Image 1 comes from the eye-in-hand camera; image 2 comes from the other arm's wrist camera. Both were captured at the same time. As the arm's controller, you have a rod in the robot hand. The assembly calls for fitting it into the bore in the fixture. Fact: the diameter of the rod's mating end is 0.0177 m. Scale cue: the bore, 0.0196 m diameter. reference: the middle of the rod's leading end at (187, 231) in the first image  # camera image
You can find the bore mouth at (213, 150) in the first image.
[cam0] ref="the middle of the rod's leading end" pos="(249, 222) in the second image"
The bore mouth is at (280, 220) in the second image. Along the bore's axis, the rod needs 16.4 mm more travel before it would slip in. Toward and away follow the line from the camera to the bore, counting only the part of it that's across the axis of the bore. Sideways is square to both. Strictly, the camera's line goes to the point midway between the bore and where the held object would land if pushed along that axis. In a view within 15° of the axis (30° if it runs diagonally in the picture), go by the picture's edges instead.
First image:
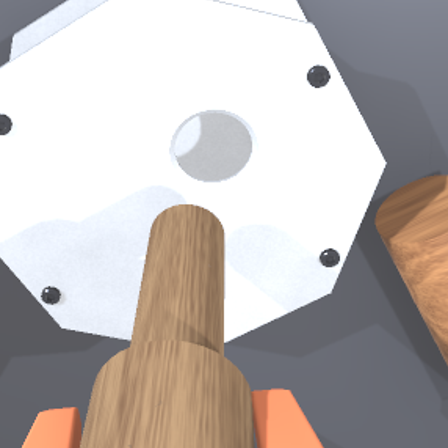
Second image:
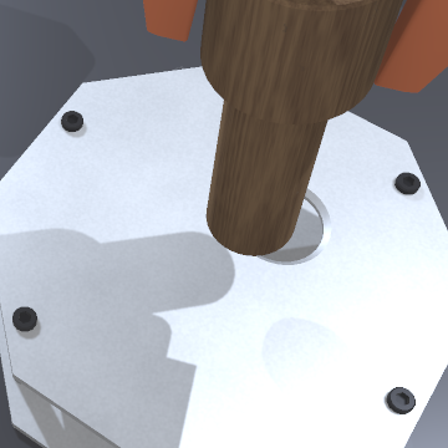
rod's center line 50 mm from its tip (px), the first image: (173, 386)
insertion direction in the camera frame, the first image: [-0.01, -0.47, 0.88]
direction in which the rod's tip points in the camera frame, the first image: [0.08, -0.48, 0.88]
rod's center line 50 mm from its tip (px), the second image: (284, 68)
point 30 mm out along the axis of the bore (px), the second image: (314, 146)
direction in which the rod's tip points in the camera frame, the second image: [0.11, 0.54, 0.83]
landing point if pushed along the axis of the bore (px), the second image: (234, 259)
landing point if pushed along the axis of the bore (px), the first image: (185, 197)
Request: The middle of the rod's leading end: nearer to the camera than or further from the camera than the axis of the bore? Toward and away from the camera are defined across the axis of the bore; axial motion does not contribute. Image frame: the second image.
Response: nearer
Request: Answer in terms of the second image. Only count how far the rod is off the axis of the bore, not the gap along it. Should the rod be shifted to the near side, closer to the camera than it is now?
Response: No
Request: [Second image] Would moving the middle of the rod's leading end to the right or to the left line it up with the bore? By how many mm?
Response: right, 5.6 mm
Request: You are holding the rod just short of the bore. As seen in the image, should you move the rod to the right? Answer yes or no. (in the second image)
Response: Yes
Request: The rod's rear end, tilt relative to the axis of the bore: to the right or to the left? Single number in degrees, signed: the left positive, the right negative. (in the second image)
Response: 5
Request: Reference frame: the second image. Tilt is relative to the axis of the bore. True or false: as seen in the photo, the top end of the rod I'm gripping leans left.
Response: True
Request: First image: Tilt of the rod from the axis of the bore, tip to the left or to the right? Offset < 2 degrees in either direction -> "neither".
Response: right
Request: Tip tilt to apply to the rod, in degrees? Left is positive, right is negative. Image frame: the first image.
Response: +5°
